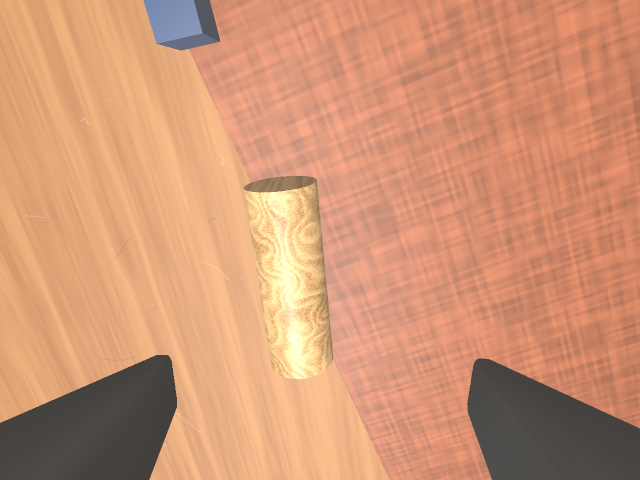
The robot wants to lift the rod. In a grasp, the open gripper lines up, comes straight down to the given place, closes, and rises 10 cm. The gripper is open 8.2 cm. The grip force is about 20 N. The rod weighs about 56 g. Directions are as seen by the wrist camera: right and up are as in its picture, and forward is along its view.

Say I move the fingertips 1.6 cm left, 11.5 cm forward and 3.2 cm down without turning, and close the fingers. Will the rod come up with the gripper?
Yes.

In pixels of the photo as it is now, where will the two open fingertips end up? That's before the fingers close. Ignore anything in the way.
(219, 367) and (366, 369)

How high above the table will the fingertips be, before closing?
1.9 cm

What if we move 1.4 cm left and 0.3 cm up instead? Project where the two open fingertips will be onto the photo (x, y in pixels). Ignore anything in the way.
(124, 369) and (420, 373)

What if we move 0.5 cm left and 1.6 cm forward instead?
(177, 363) and (437, 366)

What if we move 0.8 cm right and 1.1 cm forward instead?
(214, 368) and (483, 371)

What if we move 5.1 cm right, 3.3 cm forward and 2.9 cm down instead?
(348, 429) and (578, 432)

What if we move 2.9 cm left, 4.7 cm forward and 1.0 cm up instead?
(142, 314) and (351, 317)

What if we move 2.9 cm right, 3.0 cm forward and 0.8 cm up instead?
(287, 329) and (521, 332)
